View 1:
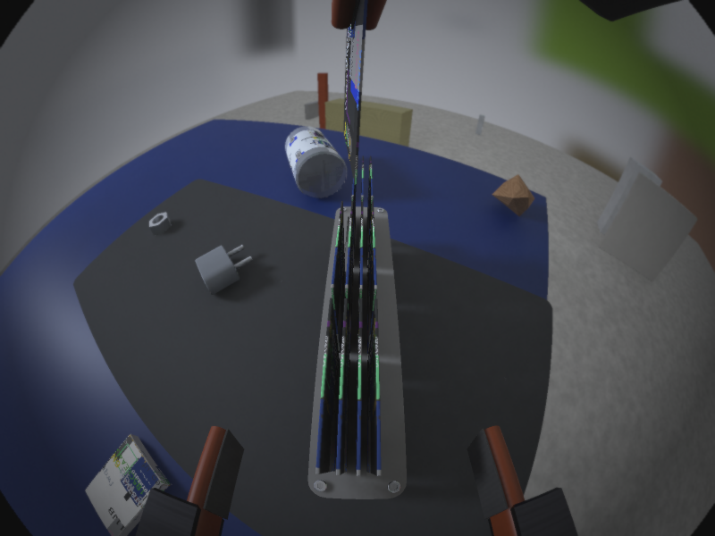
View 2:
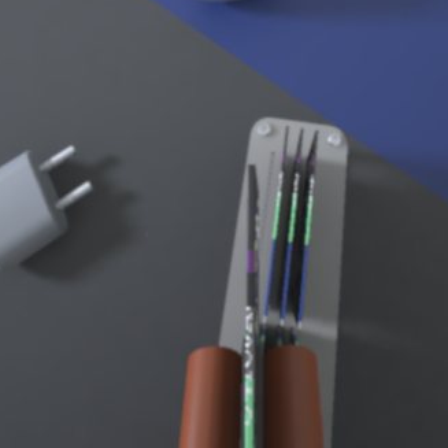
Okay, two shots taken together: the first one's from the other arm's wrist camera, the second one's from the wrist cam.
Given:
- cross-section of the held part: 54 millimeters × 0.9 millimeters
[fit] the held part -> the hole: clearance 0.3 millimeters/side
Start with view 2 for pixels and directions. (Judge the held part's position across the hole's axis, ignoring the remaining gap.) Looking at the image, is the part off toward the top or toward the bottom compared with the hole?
It's off toward the bottom of the image.

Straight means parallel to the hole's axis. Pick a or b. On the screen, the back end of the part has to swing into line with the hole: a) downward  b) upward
b

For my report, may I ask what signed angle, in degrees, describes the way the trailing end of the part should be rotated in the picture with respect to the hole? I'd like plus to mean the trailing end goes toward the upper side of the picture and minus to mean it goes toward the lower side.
+4°

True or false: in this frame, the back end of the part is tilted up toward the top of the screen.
False

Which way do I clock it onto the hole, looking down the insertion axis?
Clockwise

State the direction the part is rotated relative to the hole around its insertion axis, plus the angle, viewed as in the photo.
counterclockwise, 8°
